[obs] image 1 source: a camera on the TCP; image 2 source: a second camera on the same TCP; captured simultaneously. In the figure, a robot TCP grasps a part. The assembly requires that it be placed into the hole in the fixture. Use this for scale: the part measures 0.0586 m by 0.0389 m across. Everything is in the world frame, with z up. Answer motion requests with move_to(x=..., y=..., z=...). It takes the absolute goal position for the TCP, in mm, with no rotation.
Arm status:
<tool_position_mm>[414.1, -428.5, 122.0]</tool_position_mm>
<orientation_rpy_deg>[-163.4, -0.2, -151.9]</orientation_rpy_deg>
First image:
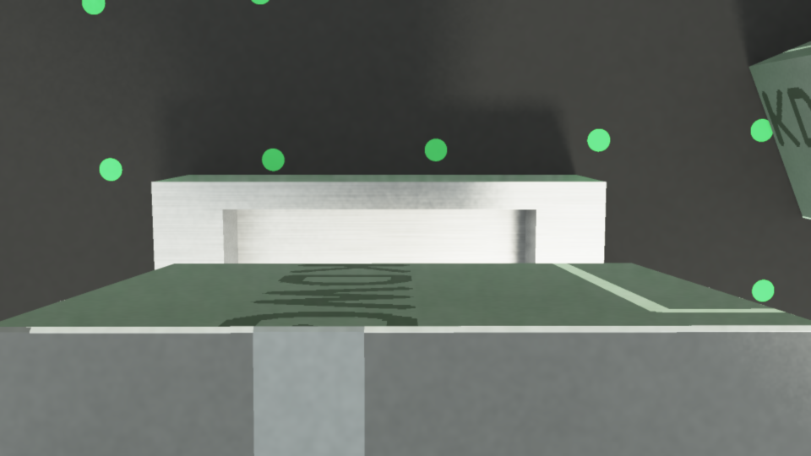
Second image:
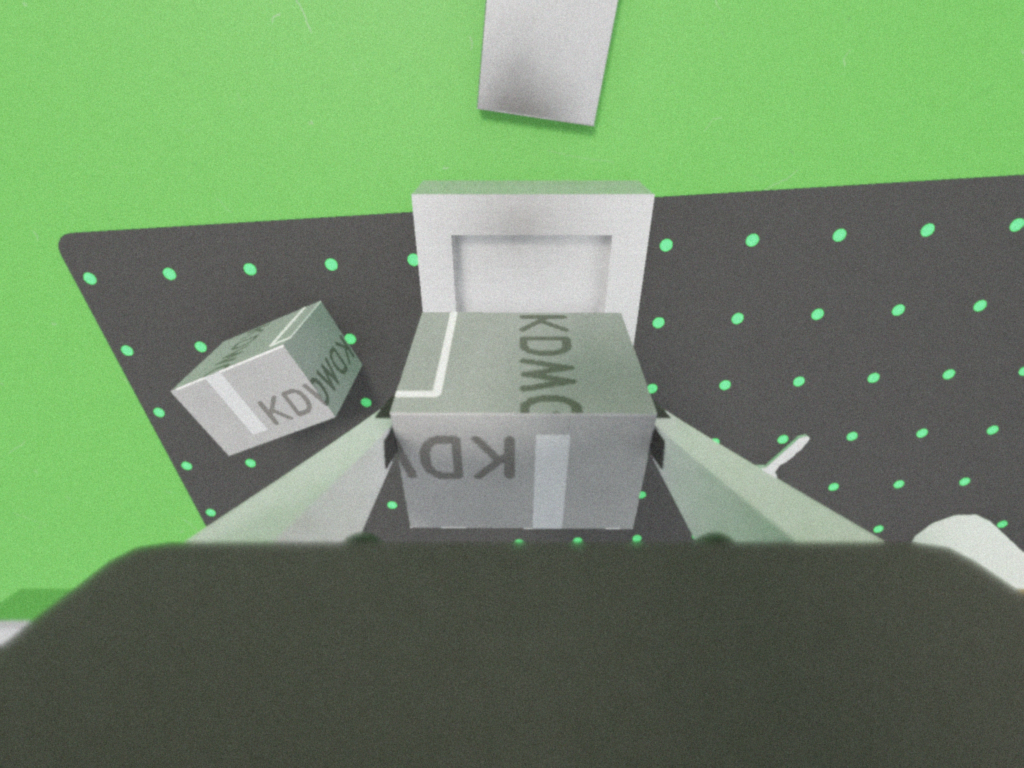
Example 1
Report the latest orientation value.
[-163.4, -0.2, -151.9]
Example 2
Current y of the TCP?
-428.5
